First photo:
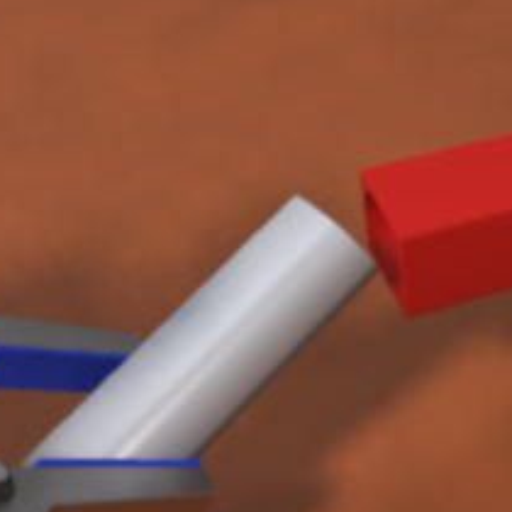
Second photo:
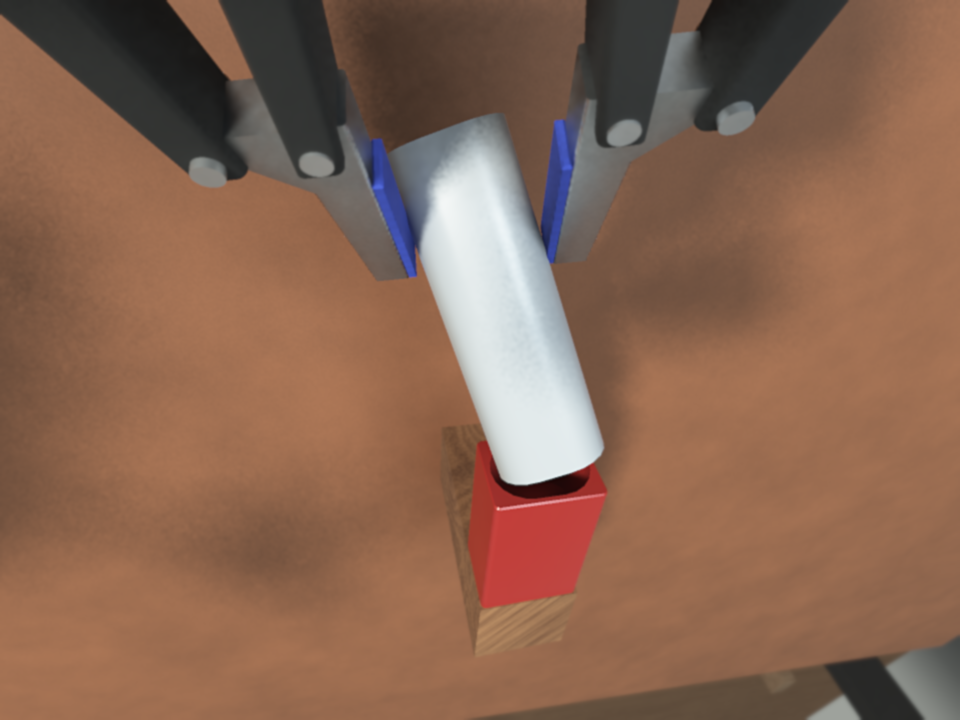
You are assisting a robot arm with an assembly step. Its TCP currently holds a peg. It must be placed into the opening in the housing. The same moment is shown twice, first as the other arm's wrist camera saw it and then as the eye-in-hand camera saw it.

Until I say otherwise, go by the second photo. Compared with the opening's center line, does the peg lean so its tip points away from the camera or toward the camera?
Toward
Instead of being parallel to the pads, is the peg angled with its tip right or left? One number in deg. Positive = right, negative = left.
+13
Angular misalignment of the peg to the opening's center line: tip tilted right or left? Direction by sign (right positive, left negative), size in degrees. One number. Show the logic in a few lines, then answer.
Tip at x=550, y=457
50 mm back along its center line: x=484, y=259
If it were straight, that would be at x=591, y=273
The difference has a component of 113.6 px left
At about 4.98 px/mm, that's 113.6 / 4.98 = 22.8 mm
Its back end leans asin(22.8 / 50) = 27° that way, so its tip points right
=> +27
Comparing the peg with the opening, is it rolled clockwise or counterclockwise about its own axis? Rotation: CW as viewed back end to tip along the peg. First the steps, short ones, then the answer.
Across its tip, its midline runs from x=499, y=472 to x=602, y=441
Matched to the opening, that would run from x=500, y=476 to x=599, y=438
So it's rolled about 10° clockwise
=> Clockwise
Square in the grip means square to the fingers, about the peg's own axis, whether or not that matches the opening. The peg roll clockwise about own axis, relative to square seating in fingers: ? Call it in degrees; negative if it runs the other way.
+1
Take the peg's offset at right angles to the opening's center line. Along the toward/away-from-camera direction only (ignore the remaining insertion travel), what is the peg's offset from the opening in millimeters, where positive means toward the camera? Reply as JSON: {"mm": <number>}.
{"mm": 5.5}
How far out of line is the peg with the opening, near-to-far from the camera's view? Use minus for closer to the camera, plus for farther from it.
-5.5 mm
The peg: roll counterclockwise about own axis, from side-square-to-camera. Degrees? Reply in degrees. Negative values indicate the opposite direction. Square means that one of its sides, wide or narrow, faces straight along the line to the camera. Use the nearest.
-2
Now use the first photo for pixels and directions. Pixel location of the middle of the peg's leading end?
x=336, y=234
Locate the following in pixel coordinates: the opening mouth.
x=382, y=243
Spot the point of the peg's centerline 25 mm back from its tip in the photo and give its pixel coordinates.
x=251, y=320
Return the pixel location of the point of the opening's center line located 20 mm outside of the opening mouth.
x=293, y=266
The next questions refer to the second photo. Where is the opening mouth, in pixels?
x=540, y=466
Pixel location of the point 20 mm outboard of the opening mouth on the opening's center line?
x=551, y=410
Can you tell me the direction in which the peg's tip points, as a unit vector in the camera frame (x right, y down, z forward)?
[0.32, 0.91, 0.26]
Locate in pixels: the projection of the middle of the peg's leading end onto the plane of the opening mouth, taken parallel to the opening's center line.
x=544, y=484
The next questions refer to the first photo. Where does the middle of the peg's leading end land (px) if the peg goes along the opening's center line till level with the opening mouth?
x=381, y=223
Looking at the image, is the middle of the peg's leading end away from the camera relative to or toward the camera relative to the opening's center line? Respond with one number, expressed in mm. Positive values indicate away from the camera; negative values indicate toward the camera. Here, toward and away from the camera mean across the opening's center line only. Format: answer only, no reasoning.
-3.9
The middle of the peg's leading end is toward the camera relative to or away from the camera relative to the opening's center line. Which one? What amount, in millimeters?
Toward, 3.9 mm
